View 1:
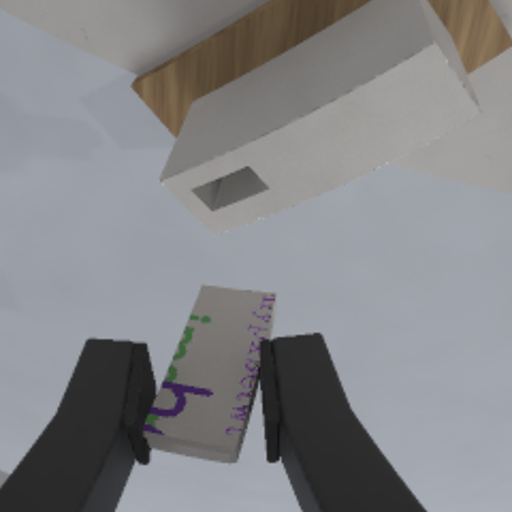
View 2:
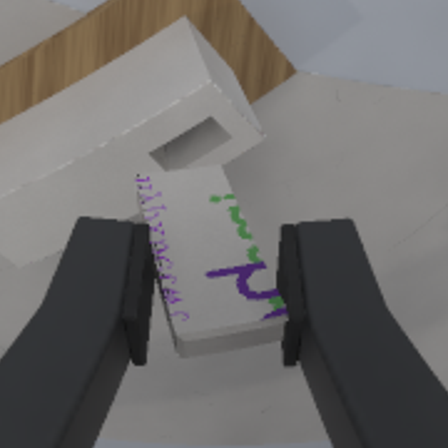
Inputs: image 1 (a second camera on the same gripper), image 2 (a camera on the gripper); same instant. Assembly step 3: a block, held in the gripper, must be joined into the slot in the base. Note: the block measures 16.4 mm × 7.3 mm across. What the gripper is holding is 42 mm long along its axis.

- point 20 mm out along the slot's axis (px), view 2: (206,196)
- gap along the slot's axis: 26 mm

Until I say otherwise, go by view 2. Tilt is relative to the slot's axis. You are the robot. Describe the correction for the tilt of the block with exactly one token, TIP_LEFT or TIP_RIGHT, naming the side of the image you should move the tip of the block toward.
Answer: TIP_RIGHT

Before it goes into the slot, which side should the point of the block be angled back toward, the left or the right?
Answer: It should be angled back toward the right.

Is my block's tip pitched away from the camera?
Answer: No.
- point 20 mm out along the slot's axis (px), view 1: (213,247)
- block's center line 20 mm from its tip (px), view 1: (218,364)
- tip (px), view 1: (240,296)
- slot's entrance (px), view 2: (190,146)
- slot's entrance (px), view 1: (229,189)
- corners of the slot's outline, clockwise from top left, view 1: (190,189), (248,165), (270,188), (212,211)
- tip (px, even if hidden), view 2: (177,179)

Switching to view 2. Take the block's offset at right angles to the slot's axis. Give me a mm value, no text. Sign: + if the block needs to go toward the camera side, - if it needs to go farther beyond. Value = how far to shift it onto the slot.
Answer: -12

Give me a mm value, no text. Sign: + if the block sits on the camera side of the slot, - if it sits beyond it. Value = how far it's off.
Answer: 12

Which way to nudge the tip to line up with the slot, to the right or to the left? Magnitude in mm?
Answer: 5 mm right

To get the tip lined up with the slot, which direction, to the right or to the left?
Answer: right
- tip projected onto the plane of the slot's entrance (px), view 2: (160,113)
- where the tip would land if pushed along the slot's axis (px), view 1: (256,219)

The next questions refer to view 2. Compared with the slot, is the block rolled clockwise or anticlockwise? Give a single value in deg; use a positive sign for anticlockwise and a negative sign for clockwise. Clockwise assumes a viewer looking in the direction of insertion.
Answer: -33

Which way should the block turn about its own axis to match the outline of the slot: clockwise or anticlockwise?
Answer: anticlockwise
